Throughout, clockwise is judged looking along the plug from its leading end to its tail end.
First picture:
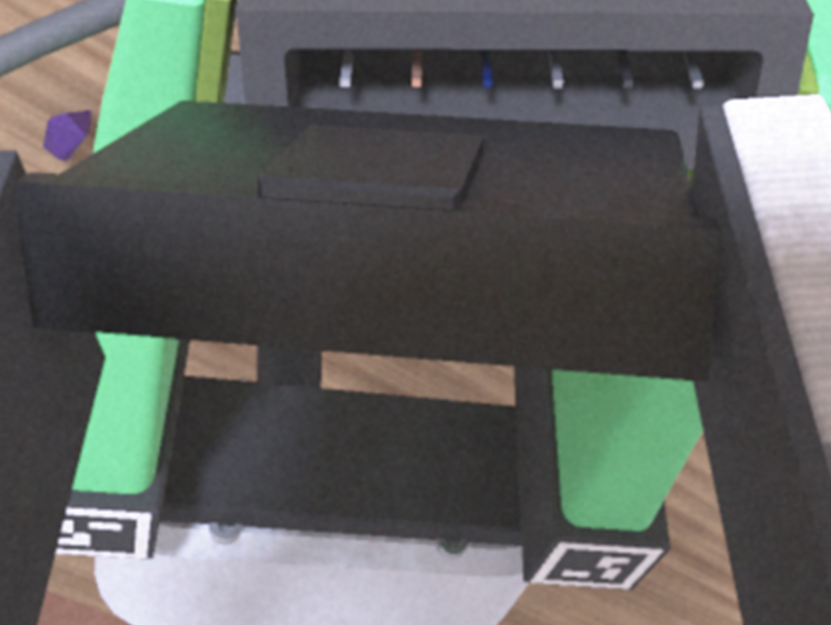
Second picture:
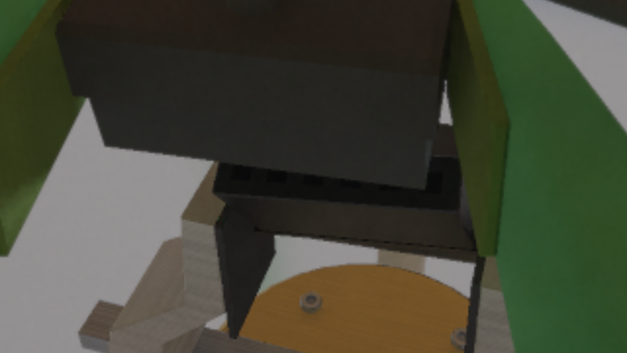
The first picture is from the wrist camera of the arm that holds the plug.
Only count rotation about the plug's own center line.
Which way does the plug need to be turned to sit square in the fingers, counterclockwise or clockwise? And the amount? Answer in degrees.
clockwise, 6°
